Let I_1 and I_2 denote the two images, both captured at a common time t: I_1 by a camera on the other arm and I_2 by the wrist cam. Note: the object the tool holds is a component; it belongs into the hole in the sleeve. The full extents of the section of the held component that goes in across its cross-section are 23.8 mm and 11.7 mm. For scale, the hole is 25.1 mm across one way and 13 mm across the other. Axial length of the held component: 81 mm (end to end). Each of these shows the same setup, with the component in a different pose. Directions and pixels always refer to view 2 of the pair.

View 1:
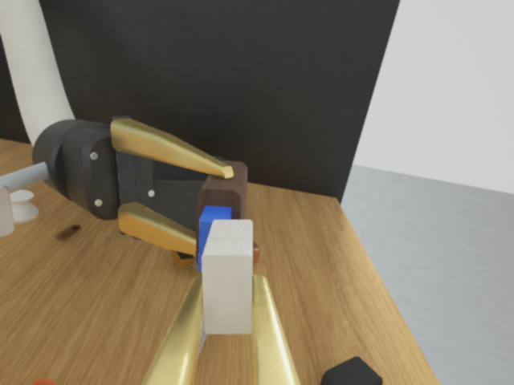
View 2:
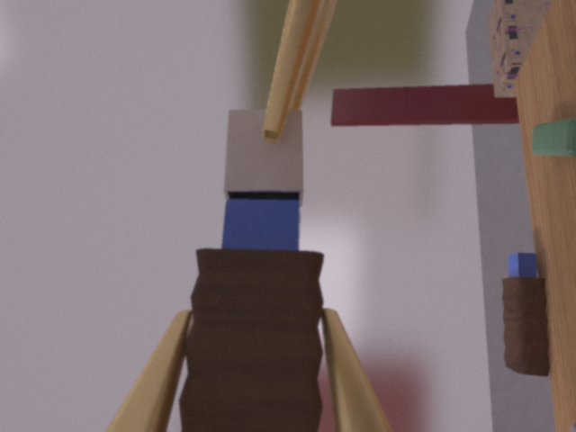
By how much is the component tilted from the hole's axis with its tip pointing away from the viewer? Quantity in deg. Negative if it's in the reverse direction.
-2

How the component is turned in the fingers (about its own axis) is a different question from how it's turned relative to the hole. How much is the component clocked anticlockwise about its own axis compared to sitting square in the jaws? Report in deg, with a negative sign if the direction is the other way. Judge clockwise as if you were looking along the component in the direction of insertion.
4

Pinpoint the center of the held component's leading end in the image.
(264, 205)

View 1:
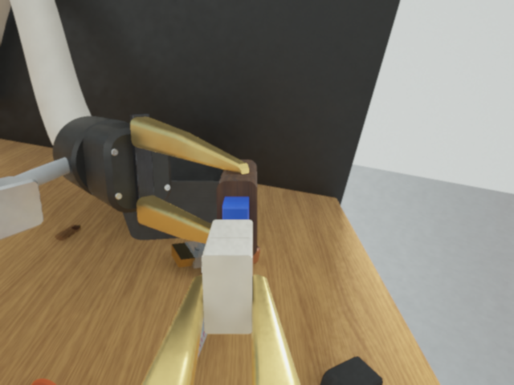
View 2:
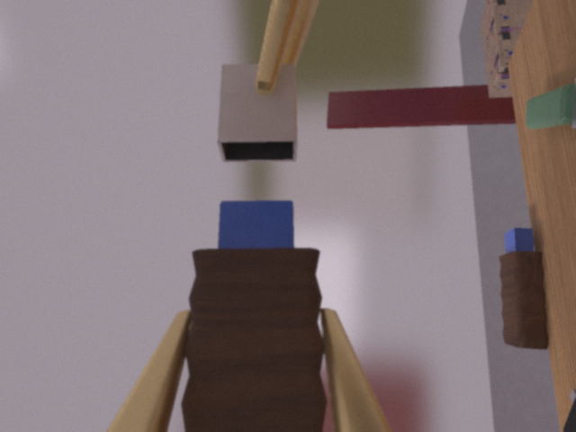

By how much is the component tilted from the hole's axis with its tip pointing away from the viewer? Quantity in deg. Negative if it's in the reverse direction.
0

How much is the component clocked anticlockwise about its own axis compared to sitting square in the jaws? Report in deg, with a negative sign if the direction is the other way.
0

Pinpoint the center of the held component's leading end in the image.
(257, 207)

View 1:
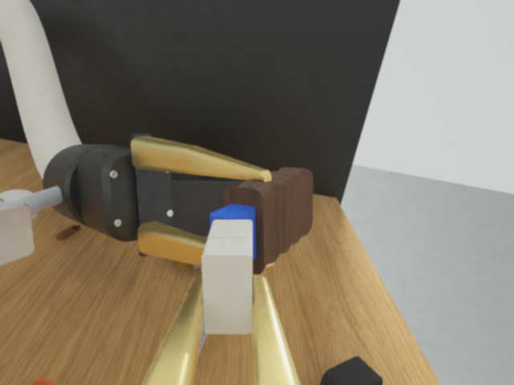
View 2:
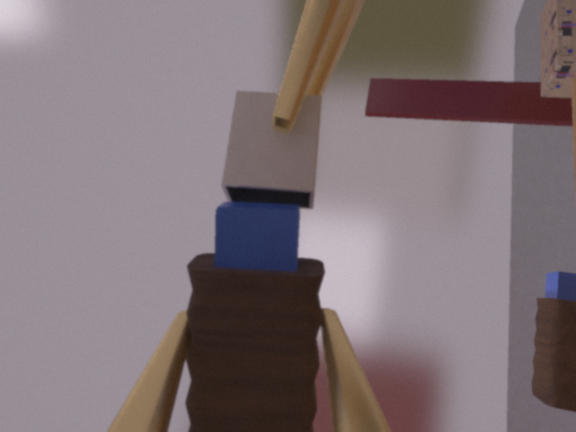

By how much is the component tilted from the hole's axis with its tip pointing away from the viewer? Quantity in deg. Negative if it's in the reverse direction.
-28

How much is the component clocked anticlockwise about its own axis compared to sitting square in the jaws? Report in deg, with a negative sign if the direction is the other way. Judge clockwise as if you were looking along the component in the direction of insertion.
3

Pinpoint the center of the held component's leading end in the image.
(259, 205)

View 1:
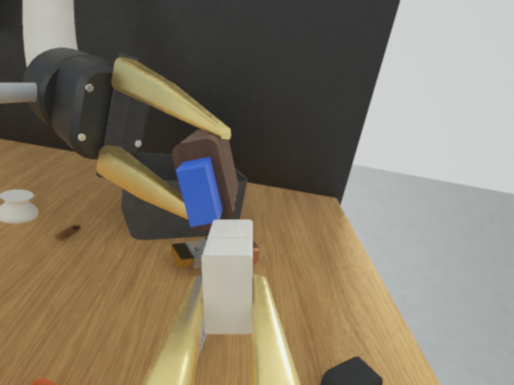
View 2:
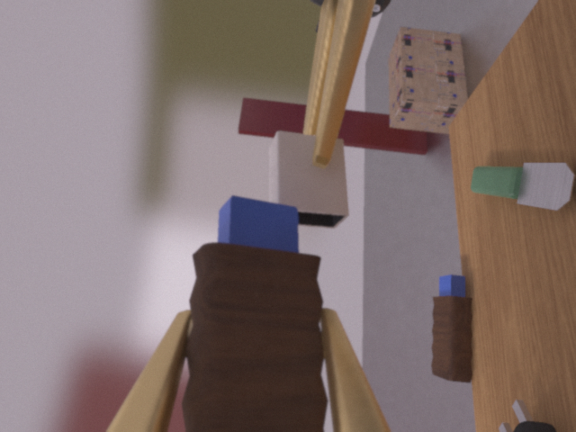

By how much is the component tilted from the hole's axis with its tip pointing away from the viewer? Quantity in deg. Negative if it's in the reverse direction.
0

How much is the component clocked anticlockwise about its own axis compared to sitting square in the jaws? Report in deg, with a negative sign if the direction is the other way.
-26

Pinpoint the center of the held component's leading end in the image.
(258, 207)
